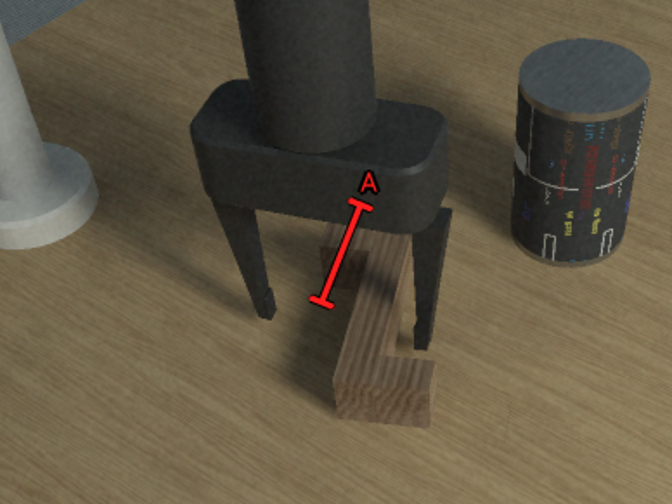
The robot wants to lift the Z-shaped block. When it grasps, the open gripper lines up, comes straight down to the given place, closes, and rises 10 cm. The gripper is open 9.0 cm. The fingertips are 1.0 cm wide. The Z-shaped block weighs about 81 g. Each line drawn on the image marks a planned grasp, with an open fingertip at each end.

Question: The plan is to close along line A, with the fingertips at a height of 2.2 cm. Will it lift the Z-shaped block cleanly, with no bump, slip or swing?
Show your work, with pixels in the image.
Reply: Open fingertips: (321, 302) and (360, 204)
Way in: clear.
The fingers overlap it by 1.0 cm from their tips.
Width at the pads: 2.1 cm
Once gripped, the pads press on it head-on.
Weight: about 81 g
Center of mass: (376, 321), 6.0 cm horizontally from the middle of where it's gripped
The pads can hold that.
Answer: Yes.
